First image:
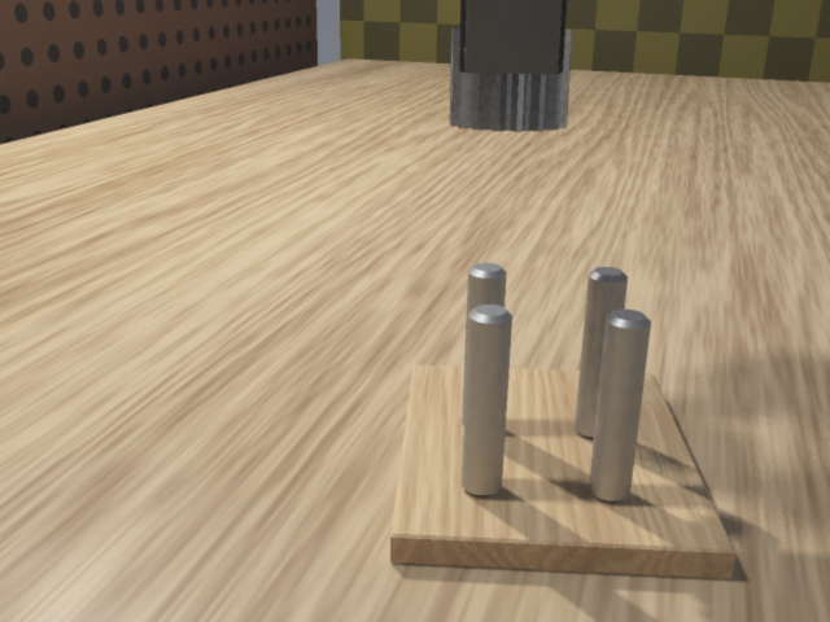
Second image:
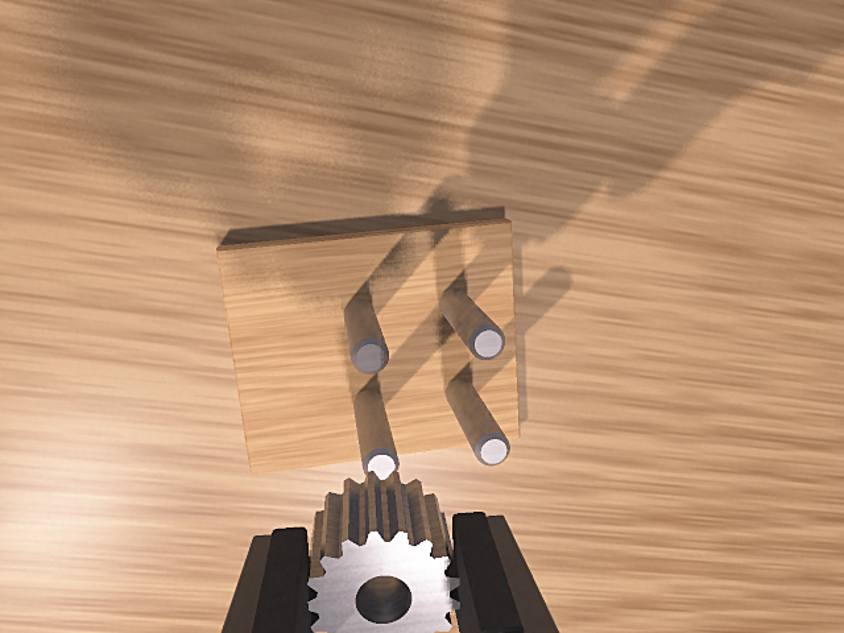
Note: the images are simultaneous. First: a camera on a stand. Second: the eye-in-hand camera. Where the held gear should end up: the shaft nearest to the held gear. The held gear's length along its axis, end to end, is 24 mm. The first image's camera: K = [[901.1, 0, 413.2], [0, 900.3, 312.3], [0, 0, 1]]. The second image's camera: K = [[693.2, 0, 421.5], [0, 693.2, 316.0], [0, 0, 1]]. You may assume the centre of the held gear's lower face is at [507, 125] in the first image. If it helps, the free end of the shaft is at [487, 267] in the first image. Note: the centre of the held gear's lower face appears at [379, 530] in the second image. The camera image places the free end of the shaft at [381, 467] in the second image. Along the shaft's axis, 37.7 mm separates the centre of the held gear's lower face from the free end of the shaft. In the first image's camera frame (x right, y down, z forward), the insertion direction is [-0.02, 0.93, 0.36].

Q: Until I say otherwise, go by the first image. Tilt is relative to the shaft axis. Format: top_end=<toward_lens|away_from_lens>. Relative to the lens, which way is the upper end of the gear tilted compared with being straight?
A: top_end=away_from_lens

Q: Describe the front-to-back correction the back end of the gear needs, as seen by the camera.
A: Leaning toward the camera

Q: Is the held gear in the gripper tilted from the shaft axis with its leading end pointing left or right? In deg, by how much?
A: right, 1°

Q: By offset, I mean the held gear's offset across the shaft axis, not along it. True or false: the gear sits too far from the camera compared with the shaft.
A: True

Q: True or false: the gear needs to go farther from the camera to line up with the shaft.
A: False

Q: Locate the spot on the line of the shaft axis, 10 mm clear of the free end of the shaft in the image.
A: [489, 231]

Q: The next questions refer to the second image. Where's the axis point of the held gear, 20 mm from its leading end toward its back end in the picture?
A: [383, 587]

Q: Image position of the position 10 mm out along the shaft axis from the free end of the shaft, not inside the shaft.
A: [385, 484]

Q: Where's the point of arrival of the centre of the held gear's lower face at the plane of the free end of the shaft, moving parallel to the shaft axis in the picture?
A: [367, 457]

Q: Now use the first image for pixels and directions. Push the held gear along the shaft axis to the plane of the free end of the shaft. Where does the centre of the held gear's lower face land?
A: [500, 263]
